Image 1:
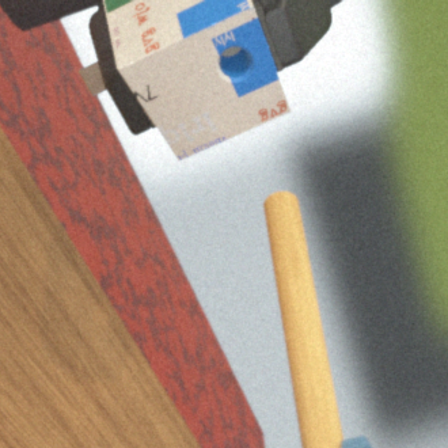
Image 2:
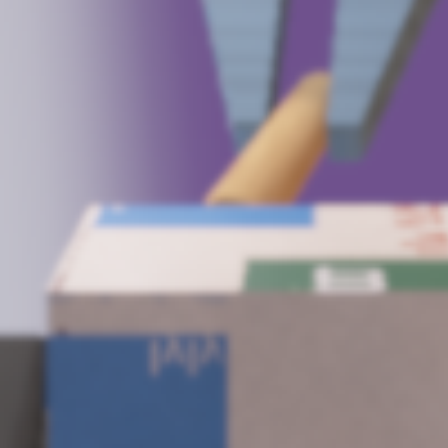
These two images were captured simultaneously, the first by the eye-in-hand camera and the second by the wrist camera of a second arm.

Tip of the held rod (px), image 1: (280, 204)
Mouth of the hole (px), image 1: (235, 64)
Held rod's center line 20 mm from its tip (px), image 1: (296, 290)
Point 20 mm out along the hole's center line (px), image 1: (256, 128)
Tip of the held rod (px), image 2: (228, 234)
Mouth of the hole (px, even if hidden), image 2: (208, 342)
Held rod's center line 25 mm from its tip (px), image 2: (265, 181)
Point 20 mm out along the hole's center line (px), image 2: (219, 283)
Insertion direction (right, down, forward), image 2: [0.00, 0.16, -0.99]
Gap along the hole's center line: 40.8 mm
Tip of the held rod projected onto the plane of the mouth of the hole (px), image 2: (208, 344)
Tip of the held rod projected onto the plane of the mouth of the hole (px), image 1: (235, 65)

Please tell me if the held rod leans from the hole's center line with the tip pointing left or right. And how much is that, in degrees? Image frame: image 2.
6.3° left

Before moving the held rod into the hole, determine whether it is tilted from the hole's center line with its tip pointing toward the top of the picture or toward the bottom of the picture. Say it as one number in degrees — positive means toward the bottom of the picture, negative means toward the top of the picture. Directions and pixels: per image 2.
1.3

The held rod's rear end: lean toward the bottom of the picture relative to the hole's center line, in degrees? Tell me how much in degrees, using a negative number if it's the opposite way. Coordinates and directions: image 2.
-1.3

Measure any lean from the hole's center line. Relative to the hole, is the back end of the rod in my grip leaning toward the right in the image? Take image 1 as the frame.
No

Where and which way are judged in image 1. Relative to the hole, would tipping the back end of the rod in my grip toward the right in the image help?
Yes
